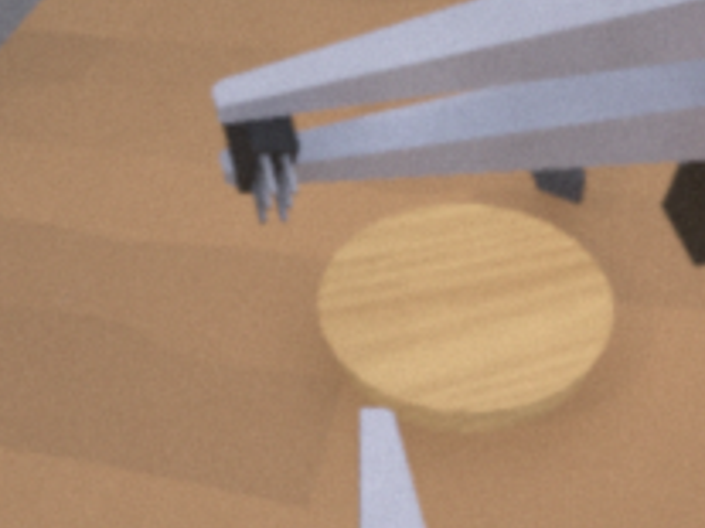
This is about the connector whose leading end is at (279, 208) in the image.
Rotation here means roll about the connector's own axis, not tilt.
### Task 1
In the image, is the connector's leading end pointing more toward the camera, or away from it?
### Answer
toward

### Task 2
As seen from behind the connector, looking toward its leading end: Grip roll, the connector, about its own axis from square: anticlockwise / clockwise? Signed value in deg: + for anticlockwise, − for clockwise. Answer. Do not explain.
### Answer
14

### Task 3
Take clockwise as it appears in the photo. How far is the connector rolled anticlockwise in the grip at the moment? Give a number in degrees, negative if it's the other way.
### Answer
-14

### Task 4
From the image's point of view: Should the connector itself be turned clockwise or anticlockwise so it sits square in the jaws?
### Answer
anticlockwise

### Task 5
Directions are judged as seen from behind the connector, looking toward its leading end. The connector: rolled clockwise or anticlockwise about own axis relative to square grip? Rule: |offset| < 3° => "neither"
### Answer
anticlockwise
